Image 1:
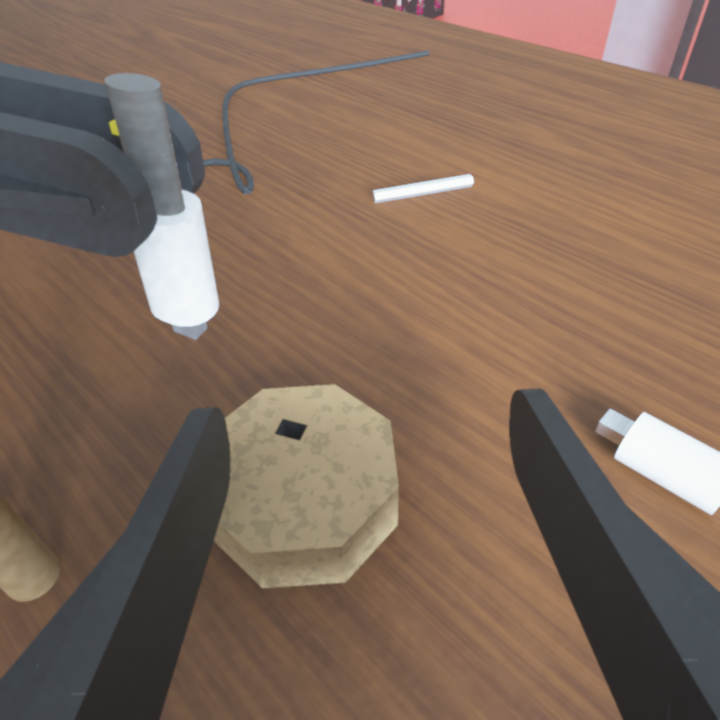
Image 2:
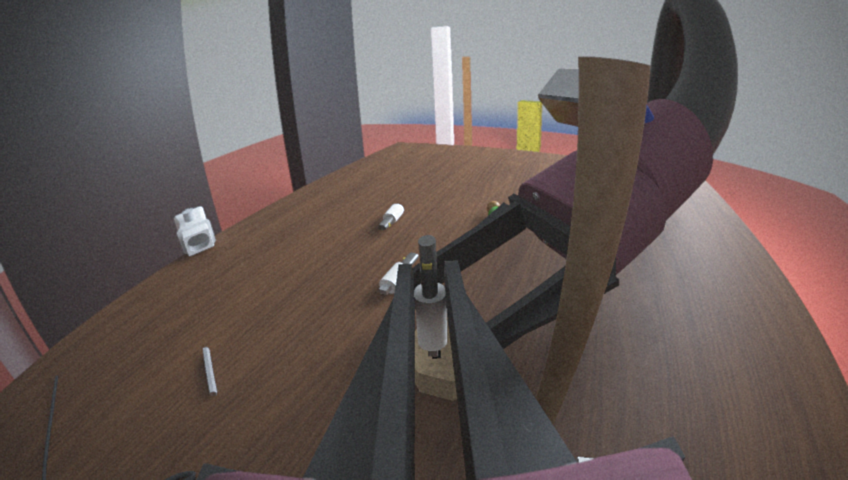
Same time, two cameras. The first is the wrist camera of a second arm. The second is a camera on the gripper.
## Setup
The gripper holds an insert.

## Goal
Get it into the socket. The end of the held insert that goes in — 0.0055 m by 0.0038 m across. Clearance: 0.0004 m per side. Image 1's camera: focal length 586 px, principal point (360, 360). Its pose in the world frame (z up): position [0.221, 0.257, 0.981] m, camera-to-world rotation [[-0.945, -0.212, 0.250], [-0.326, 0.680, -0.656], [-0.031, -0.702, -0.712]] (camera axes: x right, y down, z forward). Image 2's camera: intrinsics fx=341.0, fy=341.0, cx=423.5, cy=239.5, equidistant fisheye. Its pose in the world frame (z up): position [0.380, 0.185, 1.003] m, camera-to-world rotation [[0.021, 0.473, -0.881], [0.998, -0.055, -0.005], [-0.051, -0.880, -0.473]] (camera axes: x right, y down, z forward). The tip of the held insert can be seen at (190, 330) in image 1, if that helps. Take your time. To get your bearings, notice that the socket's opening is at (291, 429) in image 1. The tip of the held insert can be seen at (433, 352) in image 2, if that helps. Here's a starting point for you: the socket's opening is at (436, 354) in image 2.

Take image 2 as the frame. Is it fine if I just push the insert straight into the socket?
No. Tilt the insert's top 4° towards the camera, pivoting on its lower end. Twist it 6° counterclockwise, as seen from its top. Shift the insert 1.2 mm right and 20.2 mm away from the camera. Then push it straight in.
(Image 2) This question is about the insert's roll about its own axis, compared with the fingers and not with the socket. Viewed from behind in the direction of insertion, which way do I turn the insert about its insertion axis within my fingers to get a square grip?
Anticlockwise
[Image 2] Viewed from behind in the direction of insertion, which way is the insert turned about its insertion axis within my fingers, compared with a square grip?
Clockwise
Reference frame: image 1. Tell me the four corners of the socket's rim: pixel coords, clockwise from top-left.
(282, 418), (308, 425), (299, 440), (274, 434)
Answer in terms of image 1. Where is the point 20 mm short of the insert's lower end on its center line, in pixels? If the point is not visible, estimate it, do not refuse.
(171, 250)
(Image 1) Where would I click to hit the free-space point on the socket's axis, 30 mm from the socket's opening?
(272, 330)
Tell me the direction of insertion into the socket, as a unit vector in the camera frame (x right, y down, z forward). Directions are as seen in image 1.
[0.03, 0.70, 0.71]
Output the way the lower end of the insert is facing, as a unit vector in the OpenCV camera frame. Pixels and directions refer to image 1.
[-0.04, 0.69, 0.72]
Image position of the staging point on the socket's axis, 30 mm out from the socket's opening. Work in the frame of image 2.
(434, 307)
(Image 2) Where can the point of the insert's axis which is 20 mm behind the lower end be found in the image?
(431, 312)
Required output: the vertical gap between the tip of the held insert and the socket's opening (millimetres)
23.2 mm
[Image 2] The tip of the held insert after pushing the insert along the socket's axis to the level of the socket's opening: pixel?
(435, 386)
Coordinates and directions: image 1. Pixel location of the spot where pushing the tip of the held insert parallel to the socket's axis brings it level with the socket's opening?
(214, 403)
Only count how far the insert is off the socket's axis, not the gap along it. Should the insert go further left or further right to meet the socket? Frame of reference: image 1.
right
